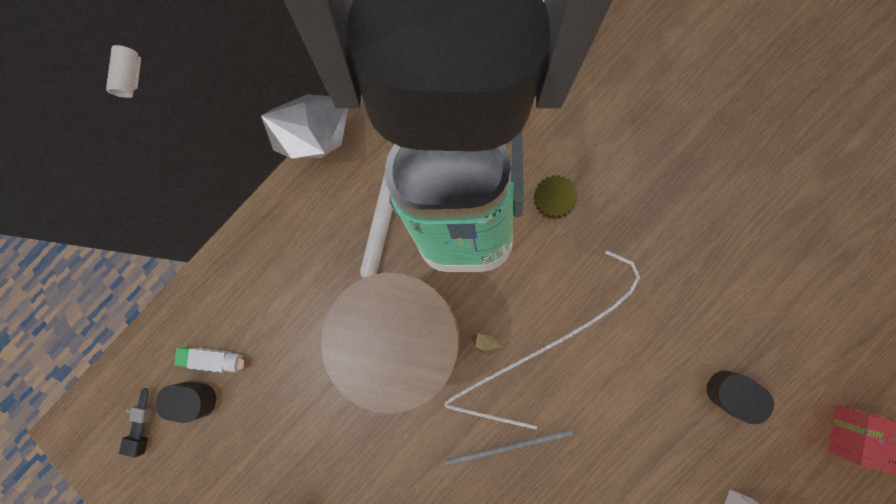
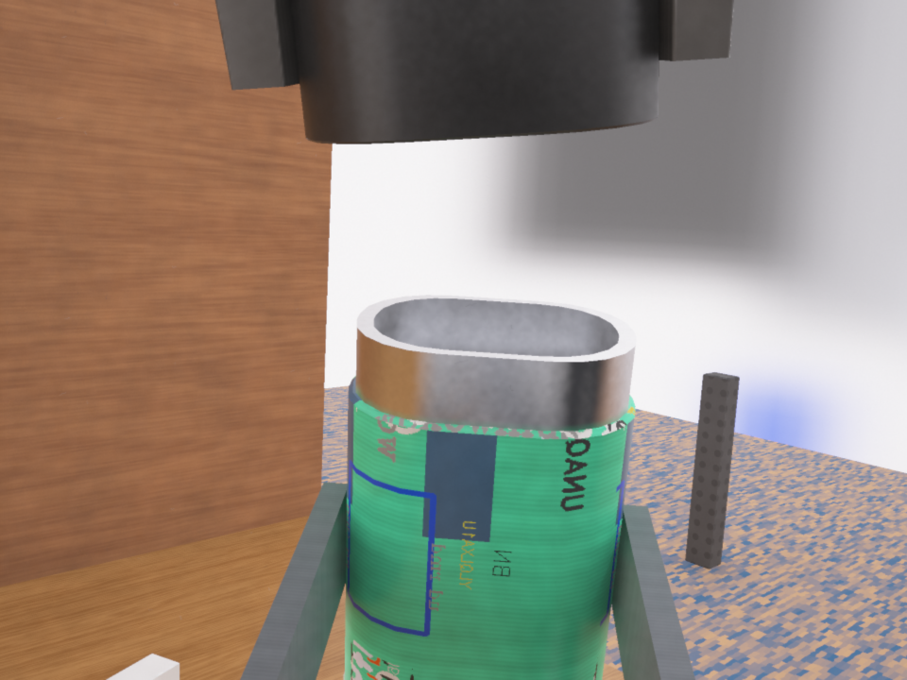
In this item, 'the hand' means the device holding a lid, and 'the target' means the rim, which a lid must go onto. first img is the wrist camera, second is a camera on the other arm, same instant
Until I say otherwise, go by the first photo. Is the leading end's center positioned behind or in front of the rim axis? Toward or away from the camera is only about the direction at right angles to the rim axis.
Behind
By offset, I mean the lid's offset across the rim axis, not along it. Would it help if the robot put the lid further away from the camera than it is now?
No
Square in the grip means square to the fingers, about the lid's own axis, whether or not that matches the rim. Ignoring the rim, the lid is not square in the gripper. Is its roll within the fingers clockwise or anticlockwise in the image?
Clockwise
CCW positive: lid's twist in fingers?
-2°
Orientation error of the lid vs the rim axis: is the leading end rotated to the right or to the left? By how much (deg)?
6 degrees left
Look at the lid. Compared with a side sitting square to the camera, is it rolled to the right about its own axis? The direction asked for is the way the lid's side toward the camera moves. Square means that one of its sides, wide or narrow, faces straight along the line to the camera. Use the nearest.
No
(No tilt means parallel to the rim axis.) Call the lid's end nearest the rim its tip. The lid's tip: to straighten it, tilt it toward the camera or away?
Toward, by 2°.
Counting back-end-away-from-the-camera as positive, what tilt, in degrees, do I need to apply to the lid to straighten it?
2 degrees
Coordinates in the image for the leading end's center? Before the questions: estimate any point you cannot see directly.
(448,96)
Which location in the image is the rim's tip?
(446,167)
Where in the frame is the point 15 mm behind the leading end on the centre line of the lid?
(448,55)
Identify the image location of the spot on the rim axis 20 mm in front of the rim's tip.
(437,131)
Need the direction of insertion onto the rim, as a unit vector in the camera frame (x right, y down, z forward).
[0.11, 0.27, 0.96]
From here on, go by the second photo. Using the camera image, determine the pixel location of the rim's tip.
(495,324)
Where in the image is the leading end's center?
(480,126)
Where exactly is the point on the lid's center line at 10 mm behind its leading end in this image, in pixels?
(476,33)
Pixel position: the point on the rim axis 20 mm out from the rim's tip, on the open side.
(506,169)
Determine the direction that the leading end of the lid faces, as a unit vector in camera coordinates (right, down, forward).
[0.06, 0.95, 0.31]
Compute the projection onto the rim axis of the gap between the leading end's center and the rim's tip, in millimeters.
25
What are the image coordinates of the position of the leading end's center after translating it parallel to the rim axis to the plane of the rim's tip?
(468,337)
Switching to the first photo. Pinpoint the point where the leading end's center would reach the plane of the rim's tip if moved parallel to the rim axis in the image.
(458,148)
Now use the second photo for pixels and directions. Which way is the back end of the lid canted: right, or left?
It's canted left.
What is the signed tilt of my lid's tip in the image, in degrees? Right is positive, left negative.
7°
